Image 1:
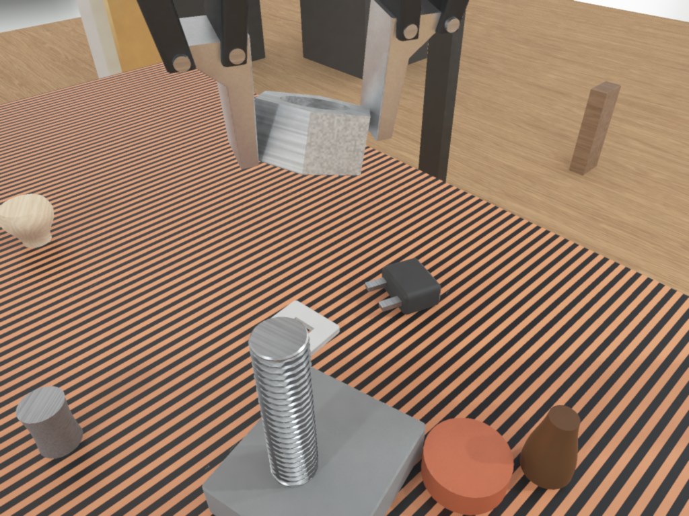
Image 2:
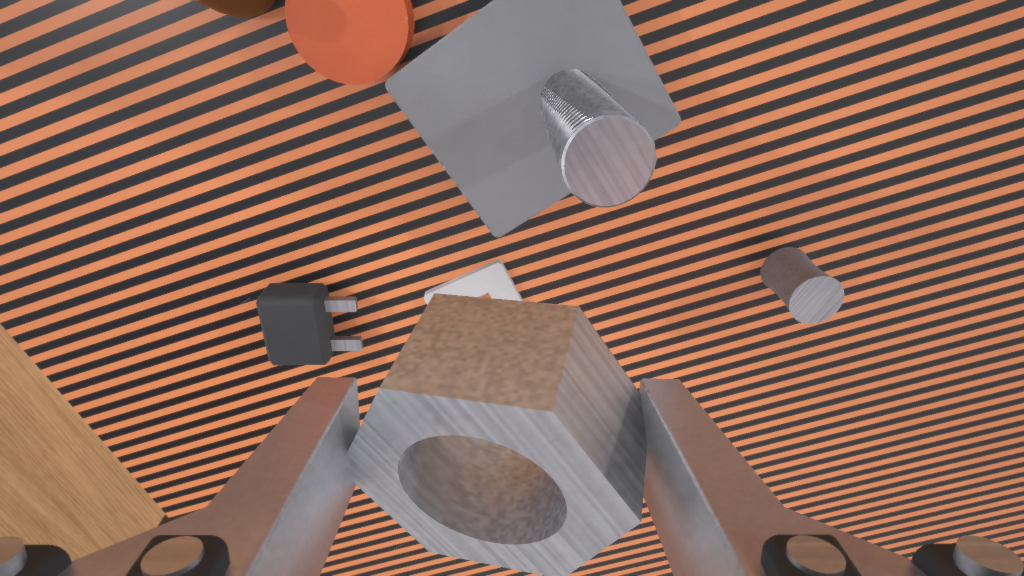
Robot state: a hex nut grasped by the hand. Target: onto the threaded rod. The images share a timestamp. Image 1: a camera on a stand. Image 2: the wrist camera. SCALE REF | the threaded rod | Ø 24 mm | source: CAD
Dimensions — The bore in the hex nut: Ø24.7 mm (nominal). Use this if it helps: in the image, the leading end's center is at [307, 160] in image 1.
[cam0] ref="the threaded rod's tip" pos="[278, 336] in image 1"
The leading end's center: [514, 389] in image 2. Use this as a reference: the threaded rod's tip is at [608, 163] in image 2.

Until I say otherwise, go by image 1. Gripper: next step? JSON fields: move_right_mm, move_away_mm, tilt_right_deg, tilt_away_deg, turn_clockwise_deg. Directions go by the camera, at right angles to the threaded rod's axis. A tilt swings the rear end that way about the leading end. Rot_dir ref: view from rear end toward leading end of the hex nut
{"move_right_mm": -16.6, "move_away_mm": -28.1, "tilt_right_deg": -11, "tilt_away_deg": -14, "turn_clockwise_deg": 0}
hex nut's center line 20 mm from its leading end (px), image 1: [315, 104]
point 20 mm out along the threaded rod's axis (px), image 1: [274, 298]
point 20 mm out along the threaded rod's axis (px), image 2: [624, 188]
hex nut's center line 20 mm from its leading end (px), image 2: [481, 491]
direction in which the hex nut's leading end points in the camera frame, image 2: [0.24, -0.59, 0.77]
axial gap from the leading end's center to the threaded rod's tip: 60 mm
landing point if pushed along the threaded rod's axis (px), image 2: [510, 247]
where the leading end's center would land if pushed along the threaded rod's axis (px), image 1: [315, 285]
